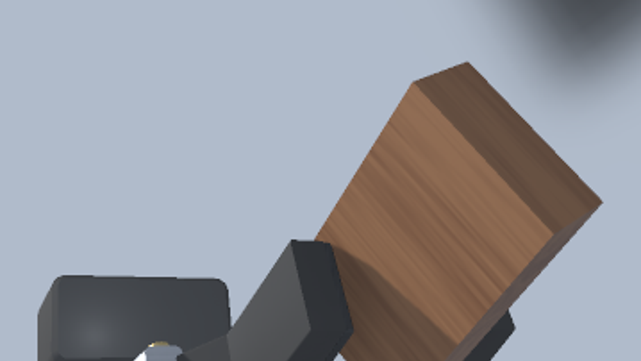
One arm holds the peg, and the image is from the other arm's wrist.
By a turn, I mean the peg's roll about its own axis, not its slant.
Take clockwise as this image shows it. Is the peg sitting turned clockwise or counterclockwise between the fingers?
Counterclockwise

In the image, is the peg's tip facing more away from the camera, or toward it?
Toward

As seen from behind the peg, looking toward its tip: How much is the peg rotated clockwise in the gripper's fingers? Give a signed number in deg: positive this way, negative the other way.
28

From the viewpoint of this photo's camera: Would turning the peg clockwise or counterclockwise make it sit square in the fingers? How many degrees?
Clockwise, 28 deg
